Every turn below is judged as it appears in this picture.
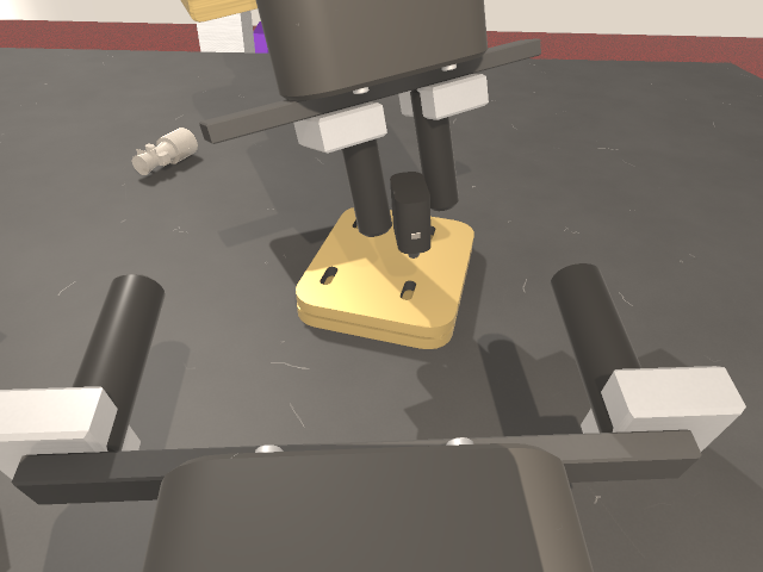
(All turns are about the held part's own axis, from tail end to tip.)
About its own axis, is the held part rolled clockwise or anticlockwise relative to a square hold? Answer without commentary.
clockwise

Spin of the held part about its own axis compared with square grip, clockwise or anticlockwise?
clockwise
